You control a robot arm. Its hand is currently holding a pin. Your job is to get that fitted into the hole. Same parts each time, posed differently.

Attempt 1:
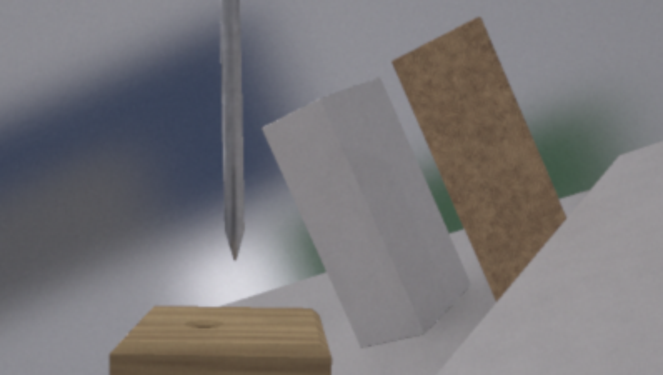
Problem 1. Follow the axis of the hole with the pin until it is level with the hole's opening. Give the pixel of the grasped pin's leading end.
[234, 319]

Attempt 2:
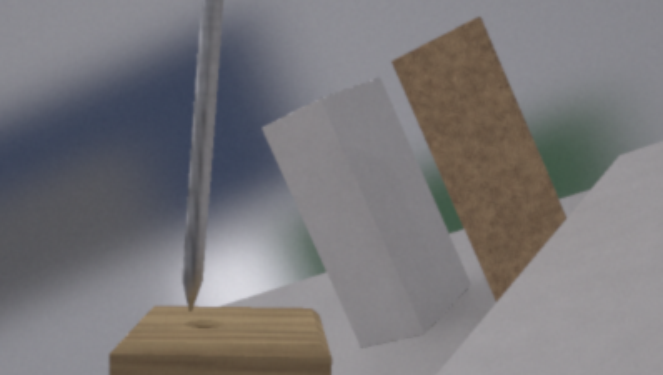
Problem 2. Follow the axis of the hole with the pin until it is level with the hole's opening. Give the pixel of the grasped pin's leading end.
[190, 326]
